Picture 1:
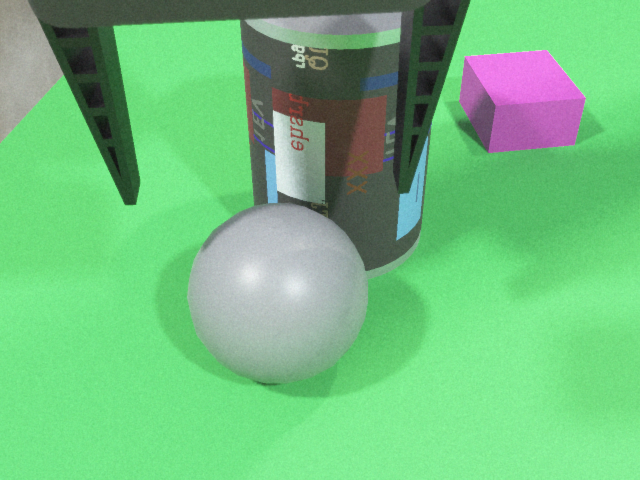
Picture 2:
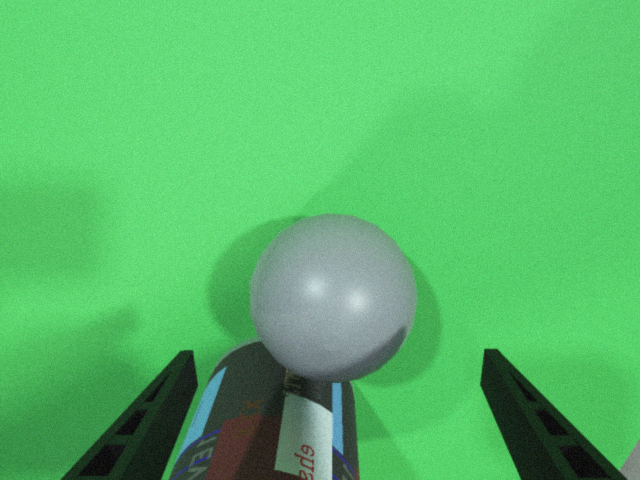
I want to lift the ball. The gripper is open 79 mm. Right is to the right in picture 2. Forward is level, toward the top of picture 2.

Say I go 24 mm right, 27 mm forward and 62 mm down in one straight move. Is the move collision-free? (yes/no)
no
